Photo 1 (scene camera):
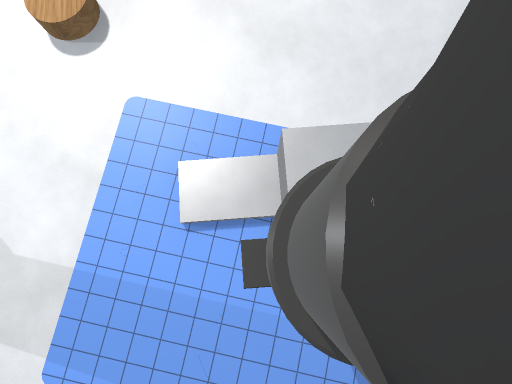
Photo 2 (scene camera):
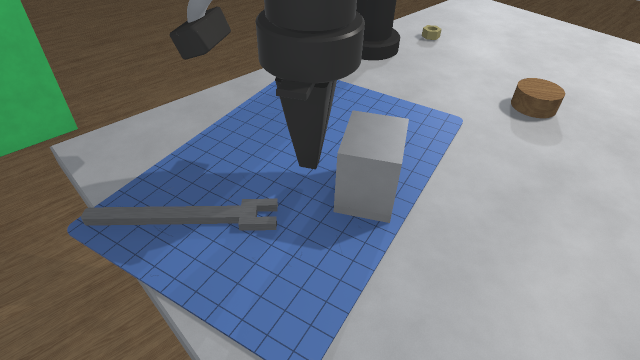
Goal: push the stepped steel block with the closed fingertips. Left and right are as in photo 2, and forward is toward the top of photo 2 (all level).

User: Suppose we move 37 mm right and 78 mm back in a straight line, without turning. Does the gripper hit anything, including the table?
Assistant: Yes.
